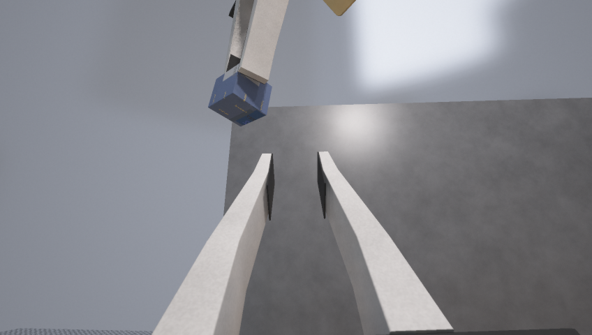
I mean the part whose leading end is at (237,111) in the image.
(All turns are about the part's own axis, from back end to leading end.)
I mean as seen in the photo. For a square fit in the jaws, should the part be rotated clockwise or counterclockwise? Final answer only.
Counterclockwise
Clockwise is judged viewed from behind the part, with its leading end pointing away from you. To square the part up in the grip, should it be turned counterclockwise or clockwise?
Clockwise
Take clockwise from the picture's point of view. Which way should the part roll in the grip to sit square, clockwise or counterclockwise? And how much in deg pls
15° counterclockwise
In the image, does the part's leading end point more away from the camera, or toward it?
Toward
